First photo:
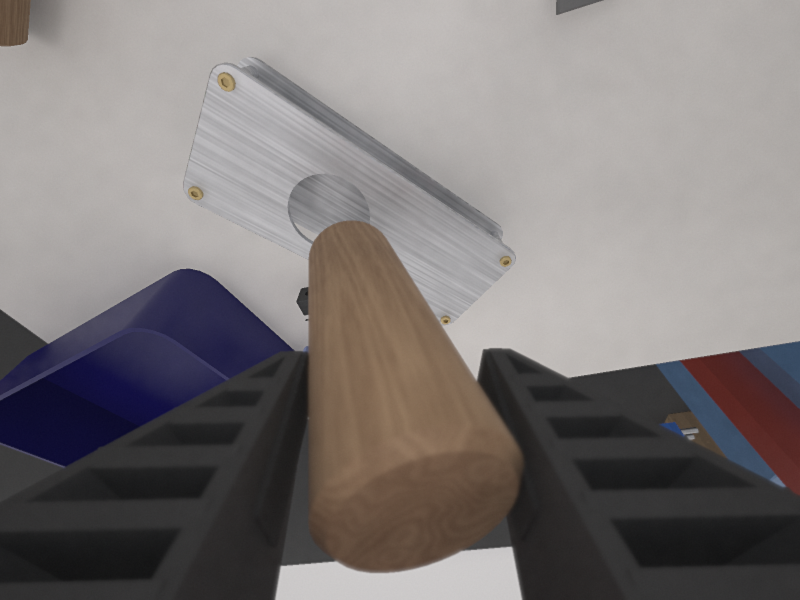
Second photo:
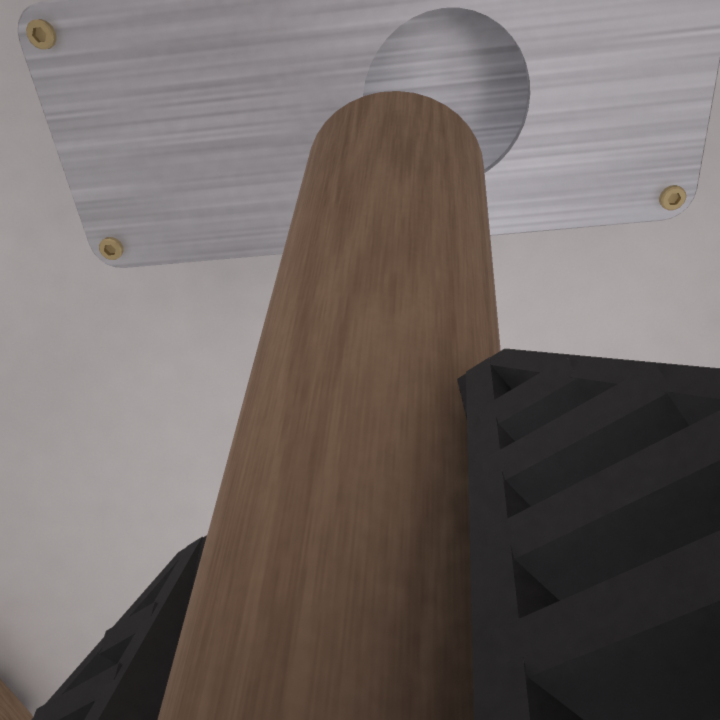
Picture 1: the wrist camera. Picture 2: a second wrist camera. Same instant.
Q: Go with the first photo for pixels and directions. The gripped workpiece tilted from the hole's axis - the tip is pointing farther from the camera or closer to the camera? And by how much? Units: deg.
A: 14.3 deg farther
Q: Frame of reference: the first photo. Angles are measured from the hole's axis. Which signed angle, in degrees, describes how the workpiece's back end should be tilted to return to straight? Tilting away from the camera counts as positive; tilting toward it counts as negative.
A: +14.3°
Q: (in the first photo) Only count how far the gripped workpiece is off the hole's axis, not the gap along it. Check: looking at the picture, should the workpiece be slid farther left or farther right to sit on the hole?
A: Farther left
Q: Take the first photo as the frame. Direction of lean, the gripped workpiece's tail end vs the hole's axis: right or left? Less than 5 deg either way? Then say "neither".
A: right
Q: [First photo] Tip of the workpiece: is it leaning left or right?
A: Left.
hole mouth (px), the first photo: (329, 214)
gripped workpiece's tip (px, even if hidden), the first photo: (351, 259)
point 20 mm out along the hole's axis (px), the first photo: (321, 238)
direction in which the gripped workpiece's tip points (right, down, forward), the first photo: [-0.23, -0.47, 0.85]
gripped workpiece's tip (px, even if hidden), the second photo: (395, 171)
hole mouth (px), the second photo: (445, 102)
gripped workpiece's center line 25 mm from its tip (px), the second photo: (387, 265)
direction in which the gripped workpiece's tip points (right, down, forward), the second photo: [0.08, -0.74, 0.67]
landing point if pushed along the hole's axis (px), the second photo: (391, 132)
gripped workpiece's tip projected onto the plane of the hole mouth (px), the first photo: (358, 219)
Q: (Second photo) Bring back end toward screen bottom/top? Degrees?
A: Toward screen top, 16.3°
